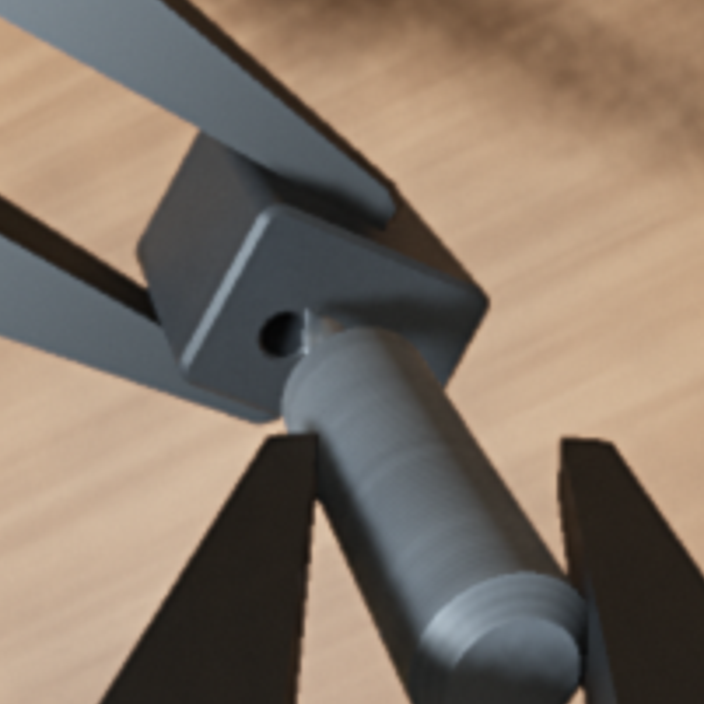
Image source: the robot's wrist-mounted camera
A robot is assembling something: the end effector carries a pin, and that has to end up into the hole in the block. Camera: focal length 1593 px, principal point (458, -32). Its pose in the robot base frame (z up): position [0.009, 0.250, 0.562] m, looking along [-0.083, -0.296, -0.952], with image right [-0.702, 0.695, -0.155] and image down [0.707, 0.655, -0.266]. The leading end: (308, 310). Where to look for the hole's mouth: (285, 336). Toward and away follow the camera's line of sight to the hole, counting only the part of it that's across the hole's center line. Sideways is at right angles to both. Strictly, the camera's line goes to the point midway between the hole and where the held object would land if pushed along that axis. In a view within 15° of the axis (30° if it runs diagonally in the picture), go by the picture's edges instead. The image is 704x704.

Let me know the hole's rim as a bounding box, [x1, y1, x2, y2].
[261, 313, 308, 358]
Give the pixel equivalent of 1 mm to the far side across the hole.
8.9
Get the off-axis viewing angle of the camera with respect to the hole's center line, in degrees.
29.4 deg
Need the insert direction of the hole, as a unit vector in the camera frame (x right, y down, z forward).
[-0.34, -0.23, 0.91]
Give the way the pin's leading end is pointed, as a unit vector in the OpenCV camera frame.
[-0.33, -0.24, 0.91]
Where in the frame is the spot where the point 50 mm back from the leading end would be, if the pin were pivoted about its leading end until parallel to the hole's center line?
(489, 616)
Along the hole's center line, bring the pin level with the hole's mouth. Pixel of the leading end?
(303, 302)
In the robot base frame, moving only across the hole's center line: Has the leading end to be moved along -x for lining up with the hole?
no
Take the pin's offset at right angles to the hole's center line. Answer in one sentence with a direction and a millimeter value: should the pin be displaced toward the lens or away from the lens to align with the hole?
It should be displaced 2.1 mm away from the lens.
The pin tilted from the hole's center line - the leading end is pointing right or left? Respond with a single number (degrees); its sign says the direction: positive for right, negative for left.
+0.8
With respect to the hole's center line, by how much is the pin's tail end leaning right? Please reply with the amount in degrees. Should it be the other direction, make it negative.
-0.8
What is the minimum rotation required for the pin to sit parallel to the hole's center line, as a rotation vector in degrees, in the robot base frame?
[0, -1, 1]
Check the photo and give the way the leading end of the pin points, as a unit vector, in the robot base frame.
[-0.01, -0.65, -0.76]
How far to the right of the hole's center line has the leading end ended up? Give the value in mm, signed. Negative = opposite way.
+3.2
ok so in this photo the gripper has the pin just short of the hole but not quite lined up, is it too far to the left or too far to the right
too far to the right
